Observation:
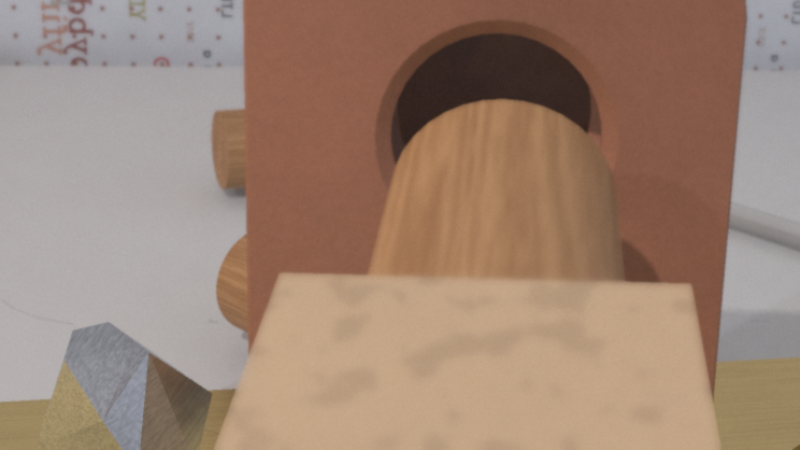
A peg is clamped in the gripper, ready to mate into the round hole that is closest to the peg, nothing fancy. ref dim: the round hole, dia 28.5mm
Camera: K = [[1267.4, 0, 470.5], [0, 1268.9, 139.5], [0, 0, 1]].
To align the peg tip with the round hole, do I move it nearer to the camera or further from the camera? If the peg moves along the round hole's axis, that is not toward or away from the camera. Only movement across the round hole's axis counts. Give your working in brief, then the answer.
Tip at (502, 203), round hole at (496, 140)
Gap along the axis ≈ 17.3 mm
Pushed straight in, it lands at (499, 163)
Its miss has a component of 23.3 px further from the camera
Scale that way ≈ 7.21 px/mm
Offset = 23.3 / 7.21 = 3.2 mm
Answer: nearer
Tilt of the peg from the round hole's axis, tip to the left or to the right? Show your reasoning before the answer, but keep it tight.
Tip at (502, 203)
30 mm back along its center line: (491, 346)
If it were straight, that would be at (510, 298)
The difference has a component of 23.2 px to the left
At about 10.12 px/mm, that's 23.2 / 10.12 = 2.3 mm
Its tail end leans asin(2.3 / 30) = 4° that way, so its tip points to the right
Answer: right
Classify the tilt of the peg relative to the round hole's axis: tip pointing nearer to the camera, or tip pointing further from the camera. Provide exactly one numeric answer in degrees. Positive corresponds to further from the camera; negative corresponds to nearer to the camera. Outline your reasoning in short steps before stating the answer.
If it were straight, the peg would be seen about 18° from end-on
It's seen about 28° from end-on
Its tail end leans 28 - 18 = 10° further from the camera, so its tip points nearer to the camera
Answer: -10
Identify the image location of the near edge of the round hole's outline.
(488, 35)
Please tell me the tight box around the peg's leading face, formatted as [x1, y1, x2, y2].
[390, 100, 616, 299]
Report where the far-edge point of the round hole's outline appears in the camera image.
(504, 241)
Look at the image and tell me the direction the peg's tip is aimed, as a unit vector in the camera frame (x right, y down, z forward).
[0.06, -0.43, 0.90]
